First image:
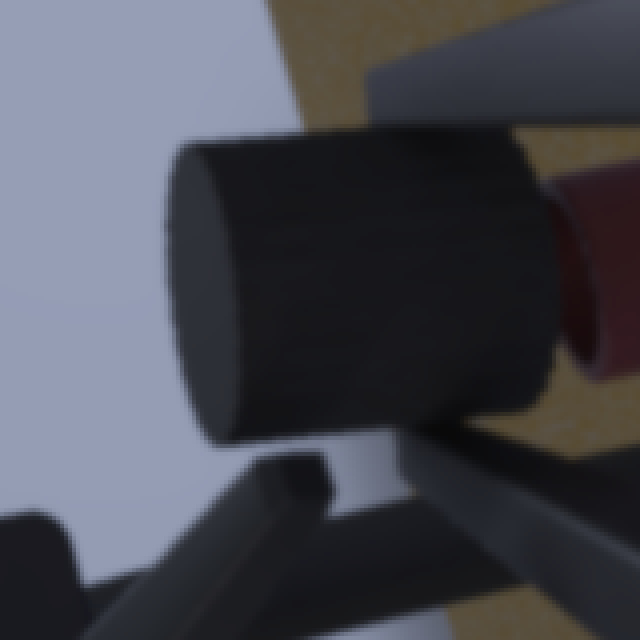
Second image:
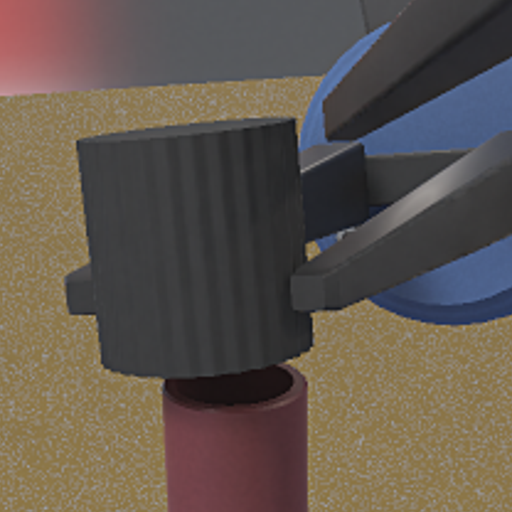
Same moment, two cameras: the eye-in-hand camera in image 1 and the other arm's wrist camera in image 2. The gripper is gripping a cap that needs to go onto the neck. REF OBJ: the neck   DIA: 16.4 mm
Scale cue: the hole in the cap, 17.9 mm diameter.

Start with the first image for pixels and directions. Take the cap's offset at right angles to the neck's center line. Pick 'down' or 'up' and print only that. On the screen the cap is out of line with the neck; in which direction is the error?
up
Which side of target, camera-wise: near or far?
Far.
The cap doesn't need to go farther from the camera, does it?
No, it doesn't.
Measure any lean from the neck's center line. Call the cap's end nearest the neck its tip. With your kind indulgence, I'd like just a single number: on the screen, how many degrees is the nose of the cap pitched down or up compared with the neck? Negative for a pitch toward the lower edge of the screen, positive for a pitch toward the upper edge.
-6°
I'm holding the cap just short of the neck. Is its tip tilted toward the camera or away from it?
Away from the camera.
